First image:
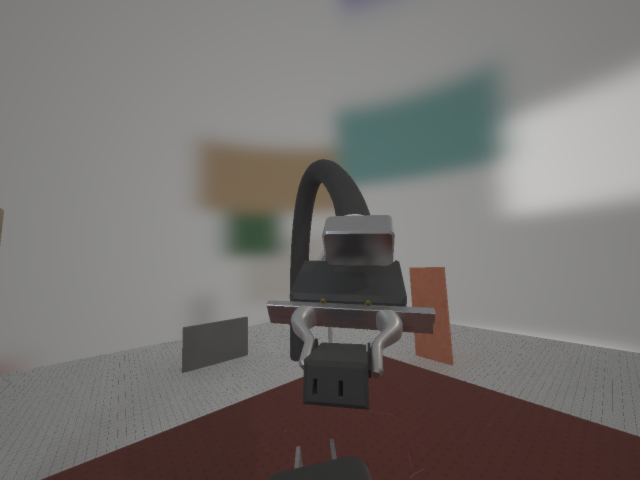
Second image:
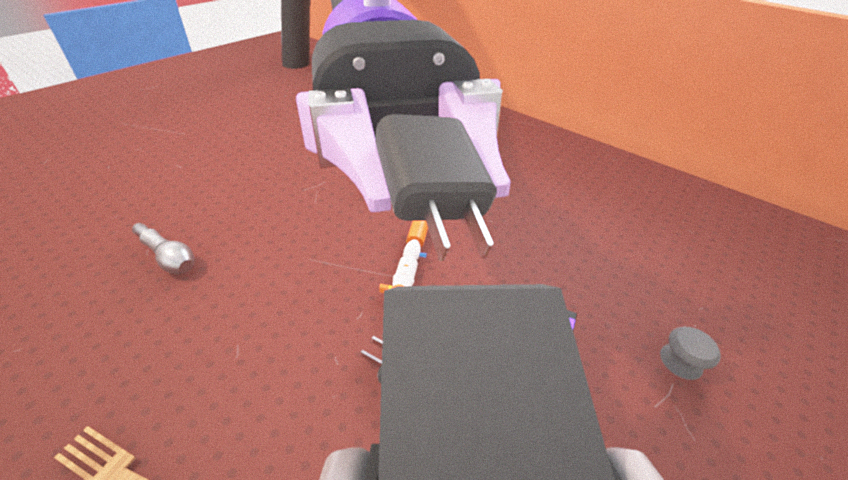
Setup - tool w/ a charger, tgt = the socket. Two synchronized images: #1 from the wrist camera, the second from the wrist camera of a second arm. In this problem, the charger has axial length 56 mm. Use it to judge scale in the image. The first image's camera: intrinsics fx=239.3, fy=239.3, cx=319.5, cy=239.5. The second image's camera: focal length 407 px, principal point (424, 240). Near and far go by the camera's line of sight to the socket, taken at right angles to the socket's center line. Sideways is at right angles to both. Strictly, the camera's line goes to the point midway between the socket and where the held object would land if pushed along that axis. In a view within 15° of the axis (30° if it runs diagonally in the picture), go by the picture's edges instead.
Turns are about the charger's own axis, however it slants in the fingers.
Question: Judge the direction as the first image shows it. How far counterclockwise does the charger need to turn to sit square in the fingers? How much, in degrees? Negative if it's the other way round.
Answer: -9.5
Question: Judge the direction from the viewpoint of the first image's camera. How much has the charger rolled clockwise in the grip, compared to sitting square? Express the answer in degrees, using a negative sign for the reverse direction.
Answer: -9.5
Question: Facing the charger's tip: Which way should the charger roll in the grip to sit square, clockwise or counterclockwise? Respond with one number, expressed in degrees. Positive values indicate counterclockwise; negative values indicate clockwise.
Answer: 9.5
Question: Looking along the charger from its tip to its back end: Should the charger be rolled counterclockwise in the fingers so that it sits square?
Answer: Yes
